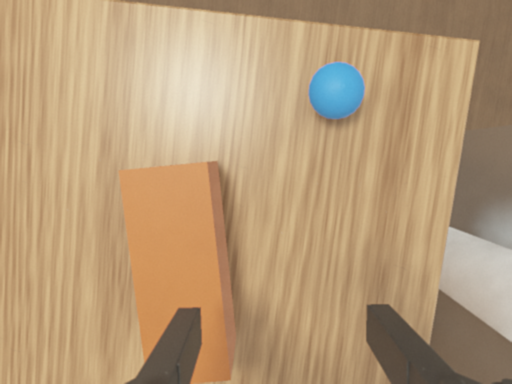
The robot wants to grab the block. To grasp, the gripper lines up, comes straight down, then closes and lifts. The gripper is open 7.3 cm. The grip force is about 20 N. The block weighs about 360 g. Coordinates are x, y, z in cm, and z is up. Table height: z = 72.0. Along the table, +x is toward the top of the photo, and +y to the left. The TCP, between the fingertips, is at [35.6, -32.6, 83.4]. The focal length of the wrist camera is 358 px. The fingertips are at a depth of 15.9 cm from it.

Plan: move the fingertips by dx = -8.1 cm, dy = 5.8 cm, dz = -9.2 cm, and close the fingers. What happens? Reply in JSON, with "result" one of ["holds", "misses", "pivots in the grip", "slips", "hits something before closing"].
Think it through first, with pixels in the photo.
Open fingertips: [143, 372] and [244, 370]
Their height above the table: 2.2 cm
Way in: clear.
Between the pads: nothing. They close 0.2 cm to the side of it.
Answer: {"result": "misses"}

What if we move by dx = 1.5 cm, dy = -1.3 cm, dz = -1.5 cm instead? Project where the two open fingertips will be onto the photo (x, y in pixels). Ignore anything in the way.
[233, 280] and [386, 278]

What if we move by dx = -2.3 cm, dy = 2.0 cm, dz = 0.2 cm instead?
[157, 377] and [321, 375]

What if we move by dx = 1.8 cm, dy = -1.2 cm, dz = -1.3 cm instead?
[230, 277] and [384, 274]

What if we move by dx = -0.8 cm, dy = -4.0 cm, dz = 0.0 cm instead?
[291, 343] and [455, 341]

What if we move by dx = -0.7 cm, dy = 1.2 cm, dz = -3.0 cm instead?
[187, 312] and [325, 309]

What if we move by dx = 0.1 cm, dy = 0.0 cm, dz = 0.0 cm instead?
[201, 323] and [366, 320]

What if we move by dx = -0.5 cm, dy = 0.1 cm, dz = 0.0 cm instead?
[199, 335] and [363, 332]

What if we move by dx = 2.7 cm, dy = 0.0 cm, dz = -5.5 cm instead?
[215, 237] and [339, 235]
